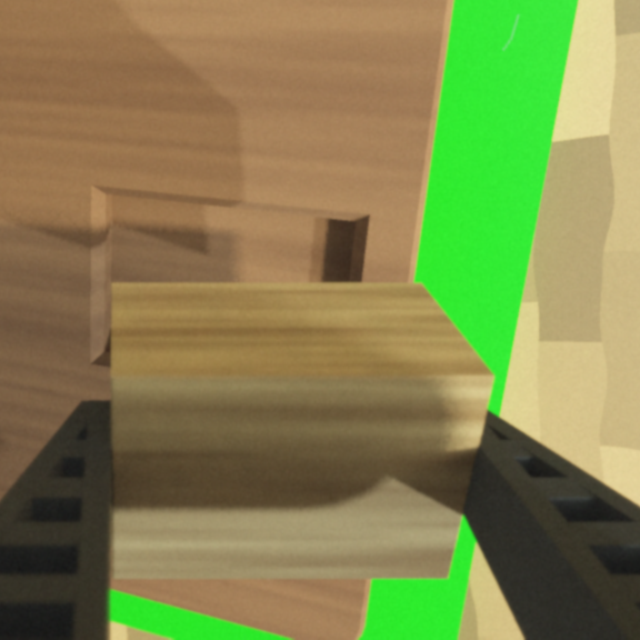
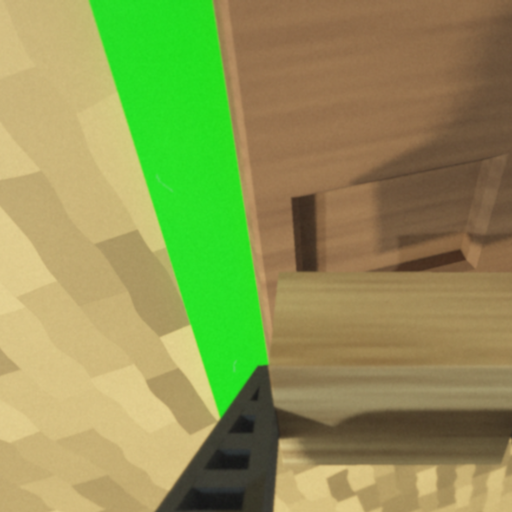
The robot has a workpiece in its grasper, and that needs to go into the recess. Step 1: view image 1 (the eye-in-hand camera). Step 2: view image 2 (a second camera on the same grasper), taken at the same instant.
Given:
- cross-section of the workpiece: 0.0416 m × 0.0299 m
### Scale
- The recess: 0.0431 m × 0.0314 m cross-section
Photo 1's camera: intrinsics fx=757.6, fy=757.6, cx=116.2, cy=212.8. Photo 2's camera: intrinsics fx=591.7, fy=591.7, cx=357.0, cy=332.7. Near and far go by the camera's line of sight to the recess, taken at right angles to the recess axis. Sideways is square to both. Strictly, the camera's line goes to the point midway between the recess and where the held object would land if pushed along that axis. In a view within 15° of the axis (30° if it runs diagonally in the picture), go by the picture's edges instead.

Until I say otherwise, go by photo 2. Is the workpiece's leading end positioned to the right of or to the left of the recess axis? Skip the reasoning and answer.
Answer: Left
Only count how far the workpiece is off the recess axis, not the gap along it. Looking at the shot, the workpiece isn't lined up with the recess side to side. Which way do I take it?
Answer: Right
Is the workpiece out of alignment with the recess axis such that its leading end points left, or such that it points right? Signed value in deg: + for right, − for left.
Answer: 15
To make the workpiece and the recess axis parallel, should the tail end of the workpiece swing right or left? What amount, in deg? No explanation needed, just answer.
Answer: 15° right
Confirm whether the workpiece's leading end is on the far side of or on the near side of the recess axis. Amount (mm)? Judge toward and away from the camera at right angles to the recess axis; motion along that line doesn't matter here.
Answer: 4.8 mm to the near side
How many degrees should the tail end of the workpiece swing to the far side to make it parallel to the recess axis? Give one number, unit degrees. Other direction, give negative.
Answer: 13
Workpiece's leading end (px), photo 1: (258, 374)
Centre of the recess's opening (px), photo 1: (217, 296)
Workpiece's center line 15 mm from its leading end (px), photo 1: (279, 445)
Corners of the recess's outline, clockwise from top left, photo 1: (101, 197), (355, 224), (335, 397), (100, 356)
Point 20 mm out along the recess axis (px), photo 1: (190, 345)
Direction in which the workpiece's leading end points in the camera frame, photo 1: [0.00, -0.39, 0.92]
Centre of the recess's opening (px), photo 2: (396, 238)
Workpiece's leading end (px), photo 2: (391, 328)
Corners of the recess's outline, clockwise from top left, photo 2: (301, 203), (497, 163), (470, 265), (306, 305)
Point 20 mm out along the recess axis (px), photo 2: (432, 303)
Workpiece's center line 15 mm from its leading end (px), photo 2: (395, 389)
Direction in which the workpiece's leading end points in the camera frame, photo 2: [-0.02, -0.74, 0.67]
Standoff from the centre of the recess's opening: 23.7 mm
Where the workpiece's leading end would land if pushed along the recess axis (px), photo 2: (351, 246)
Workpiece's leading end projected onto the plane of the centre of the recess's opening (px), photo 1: (279, 309)
